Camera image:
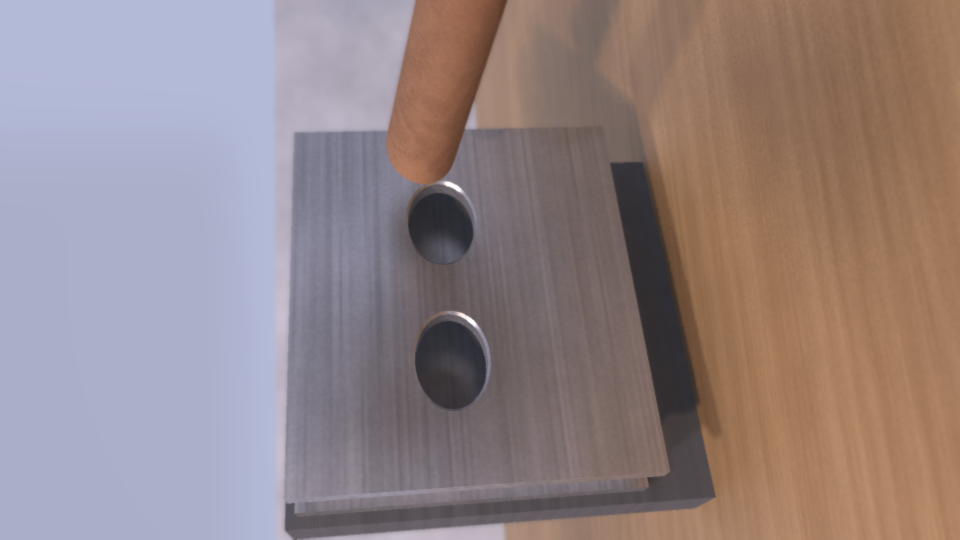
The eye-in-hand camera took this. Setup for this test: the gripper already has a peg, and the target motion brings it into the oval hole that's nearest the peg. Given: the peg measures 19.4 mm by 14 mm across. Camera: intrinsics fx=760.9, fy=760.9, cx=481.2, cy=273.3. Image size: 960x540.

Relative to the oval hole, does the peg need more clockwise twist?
No.
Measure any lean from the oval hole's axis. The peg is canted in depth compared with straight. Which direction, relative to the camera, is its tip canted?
Toward the camera
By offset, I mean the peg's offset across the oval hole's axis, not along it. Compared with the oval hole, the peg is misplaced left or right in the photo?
Left
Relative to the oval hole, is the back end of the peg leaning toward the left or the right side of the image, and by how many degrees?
Toward the right side, 9 degrees
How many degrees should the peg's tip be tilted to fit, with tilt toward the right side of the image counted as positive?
9°
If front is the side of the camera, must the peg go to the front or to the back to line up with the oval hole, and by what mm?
To the front, 7.3 mm.
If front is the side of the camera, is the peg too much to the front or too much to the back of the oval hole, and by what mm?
Too much to the back, 7.3 mm.
